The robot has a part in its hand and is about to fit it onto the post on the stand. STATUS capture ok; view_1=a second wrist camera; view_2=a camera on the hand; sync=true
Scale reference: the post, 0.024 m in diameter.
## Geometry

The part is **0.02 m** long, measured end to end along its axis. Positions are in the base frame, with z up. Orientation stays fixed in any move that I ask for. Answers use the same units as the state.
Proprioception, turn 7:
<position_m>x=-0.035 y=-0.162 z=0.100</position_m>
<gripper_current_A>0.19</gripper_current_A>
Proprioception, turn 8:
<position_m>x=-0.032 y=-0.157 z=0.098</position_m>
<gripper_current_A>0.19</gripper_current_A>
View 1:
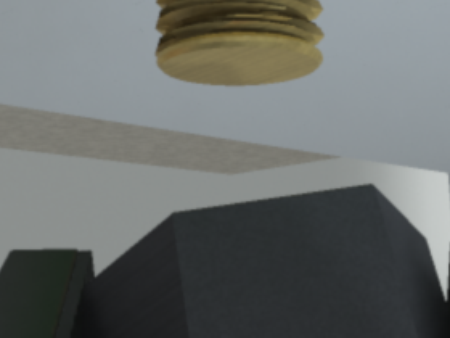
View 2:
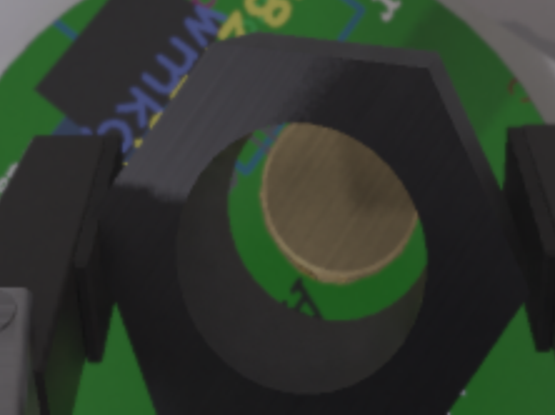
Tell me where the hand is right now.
x=-0.032 y=-0.157 z=0.098
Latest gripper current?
0.19 A
